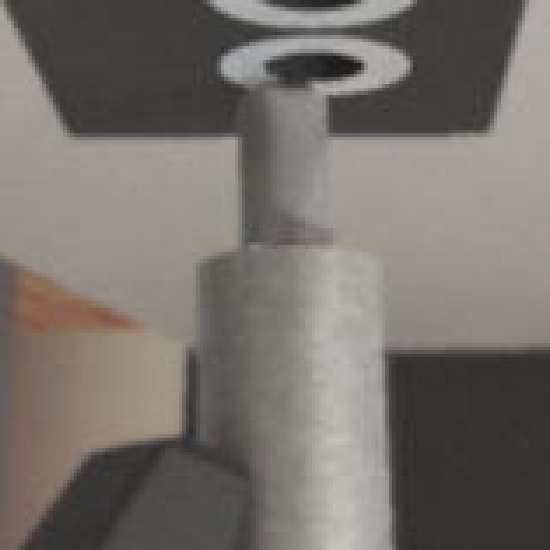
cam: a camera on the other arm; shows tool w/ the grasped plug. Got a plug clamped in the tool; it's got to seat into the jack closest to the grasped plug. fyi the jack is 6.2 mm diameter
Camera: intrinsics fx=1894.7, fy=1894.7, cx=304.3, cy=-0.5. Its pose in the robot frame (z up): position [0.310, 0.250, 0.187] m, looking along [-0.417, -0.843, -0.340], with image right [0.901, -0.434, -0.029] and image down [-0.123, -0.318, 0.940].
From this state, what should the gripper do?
Move the plug 2 mm right and 4 mm closer to the camera. Then push it straight in.

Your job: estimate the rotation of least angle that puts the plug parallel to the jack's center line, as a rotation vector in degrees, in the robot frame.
[0, -2, 0]

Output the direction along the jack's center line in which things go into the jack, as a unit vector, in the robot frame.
[-0.03, 0.01, -1.00]

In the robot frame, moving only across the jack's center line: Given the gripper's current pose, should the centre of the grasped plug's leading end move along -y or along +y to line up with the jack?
+y

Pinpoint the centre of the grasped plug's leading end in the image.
(282, 89)

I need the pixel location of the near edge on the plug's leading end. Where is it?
(281, 80)

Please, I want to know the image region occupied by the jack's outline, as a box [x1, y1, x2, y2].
[263, 50, 366, 81]

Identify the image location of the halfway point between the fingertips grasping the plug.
(325, 515)

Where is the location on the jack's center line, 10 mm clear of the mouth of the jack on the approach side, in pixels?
(315, 231)

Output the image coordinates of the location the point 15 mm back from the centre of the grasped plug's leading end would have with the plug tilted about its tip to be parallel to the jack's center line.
(281, 333)

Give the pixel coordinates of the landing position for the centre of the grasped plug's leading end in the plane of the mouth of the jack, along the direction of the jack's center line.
(282, 86)
